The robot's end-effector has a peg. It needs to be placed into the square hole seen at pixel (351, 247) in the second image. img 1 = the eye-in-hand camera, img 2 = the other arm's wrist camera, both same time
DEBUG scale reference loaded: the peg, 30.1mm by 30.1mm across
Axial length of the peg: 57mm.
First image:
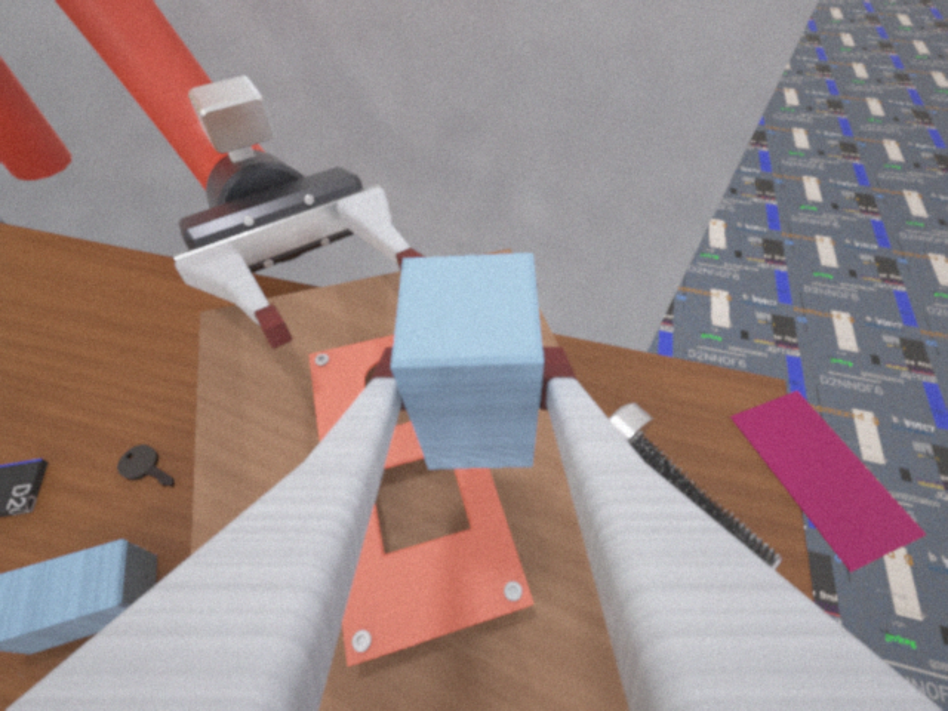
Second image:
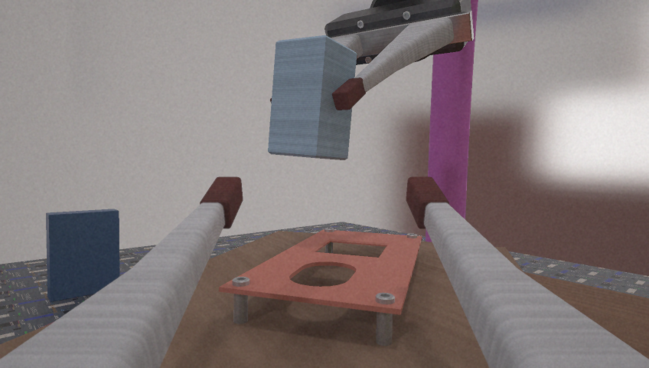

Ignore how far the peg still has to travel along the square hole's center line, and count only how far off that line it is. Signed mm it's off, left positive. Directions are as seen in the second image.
23 mm
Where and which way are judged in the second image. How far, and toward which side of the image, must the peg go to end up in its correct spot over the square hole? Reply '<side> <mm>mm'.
right 23mm
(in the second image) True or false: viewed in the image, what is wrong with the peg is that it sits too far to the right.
False
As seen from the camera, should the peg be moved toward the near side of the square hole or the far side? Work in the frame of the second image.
near
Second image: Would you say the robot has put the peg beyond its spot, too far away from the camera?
Yes
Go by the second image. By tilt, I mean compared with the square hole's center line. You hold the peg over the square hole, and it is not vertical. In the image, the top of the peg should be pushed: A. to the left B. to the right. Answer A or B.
A
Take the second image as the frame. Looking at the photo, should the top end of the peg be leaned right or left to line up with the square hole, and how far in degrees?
Left, 4°
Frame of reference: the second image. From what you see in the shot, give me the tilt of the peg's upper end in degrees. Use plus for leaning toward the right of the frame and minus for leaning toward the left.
4°
